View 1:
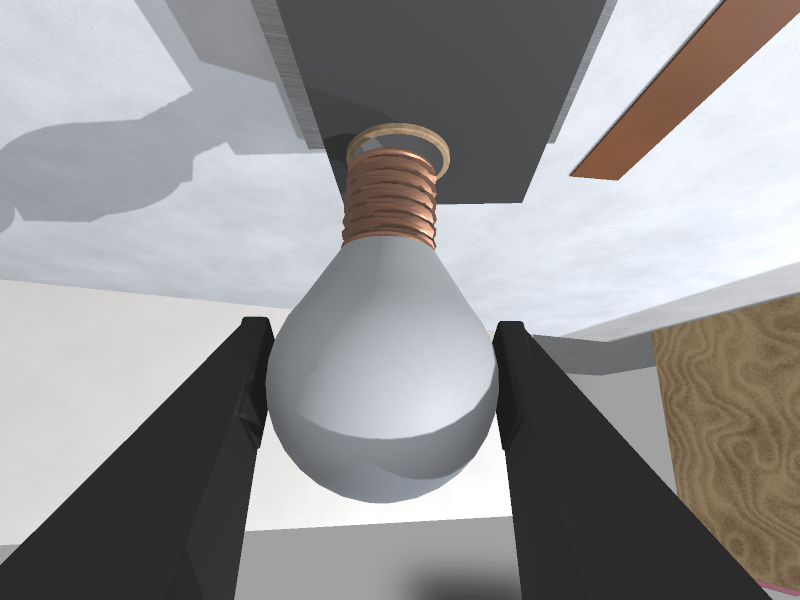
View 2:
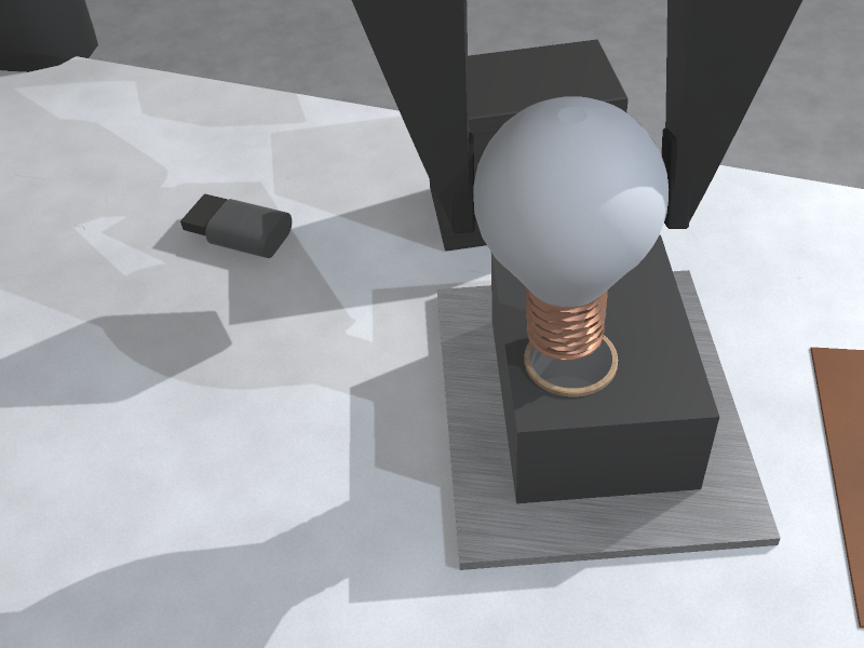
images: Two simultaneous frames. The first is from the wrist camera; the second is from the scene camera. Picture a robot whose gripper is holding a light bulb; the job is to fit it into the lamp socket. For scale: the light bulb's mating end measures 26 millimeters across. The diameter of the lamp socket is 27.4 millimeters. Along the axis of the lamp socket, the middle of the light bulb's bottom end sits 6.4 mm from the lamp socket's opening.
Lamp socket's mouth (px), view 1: (398, 163)
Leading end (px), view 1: (391, 173)
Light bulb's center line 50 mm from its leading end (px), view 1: (384, 344)
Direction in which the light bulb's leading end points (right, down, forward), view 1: [0.03, -0.95, 0.30]
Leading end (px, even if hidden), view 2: (565, 333)
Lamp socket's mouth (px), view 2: (571, 356)
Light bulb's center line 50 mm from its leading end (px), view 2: (568, 218)
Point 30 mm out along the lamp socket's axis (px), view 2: (575, 292)
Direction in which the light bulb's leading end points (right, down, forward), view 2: [0.07, 0.69, 0.73]
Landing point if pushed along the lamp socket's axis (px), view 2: (564, 346)
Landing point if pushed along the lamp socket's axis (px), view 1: (392, 154)
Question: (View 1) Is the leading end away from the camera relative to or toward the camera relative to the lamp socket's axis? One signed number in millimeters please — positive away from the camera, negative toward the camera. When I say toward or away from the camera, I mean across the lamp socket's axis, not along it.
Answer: -4.7
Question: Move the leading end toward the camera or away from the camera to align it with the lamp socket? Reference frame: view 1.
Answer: Away
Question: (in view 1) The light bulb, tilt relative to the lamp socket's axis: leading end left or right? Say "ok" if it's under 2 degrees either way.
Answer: ok
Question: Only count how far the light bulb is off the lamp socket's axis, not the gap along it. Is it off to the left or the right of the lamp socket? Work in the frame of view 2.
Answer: left
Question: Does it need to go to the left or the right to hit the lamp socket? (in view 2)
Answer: right
